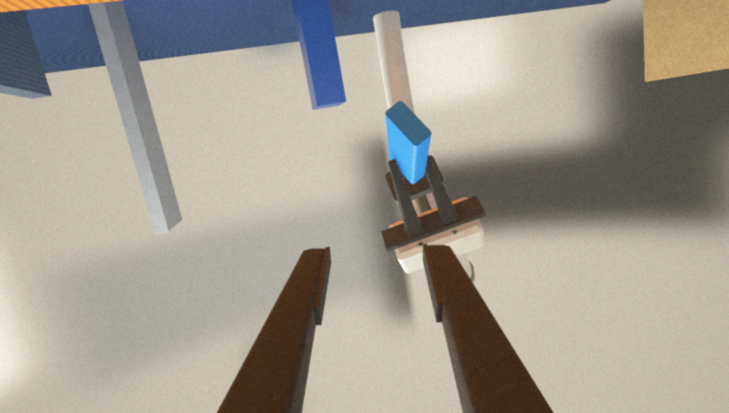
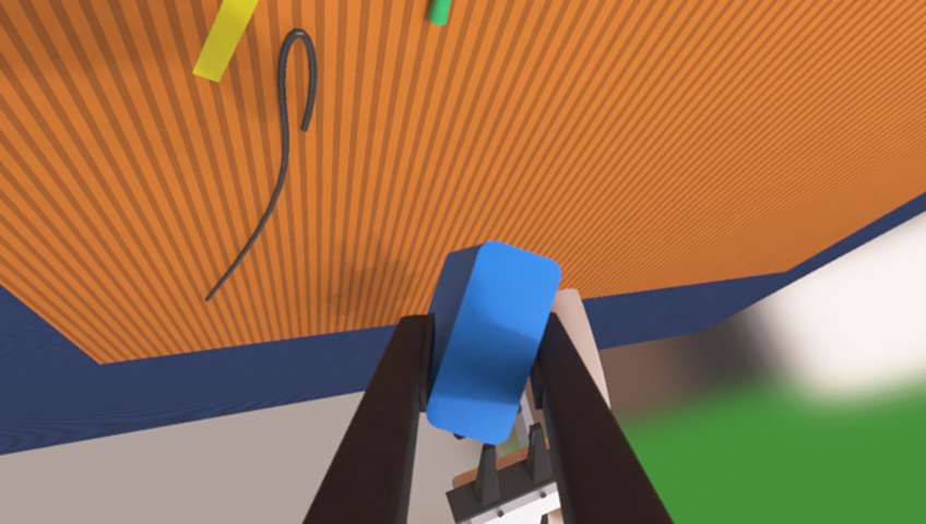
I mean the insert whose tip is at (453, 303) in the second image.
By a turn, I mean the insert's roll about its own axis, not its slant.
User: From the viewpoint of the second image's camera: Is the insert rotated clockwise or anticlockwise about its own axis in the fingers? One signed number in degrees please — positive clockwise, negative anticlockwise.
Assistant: 20
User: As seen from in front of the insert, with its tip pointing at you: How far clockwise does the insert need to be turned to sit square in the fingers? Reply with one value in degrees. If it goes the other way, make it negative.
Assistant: 20
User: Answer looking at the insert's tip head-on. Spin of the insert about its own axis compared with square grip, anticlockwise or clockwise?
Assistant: Anticlockwise
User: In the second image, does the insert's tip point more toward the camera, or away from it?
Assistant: Away
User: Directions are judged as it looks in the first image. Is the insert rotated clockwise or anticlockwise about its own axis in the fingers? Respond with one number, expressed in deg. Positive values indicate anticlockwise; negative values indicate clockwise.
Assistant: 20
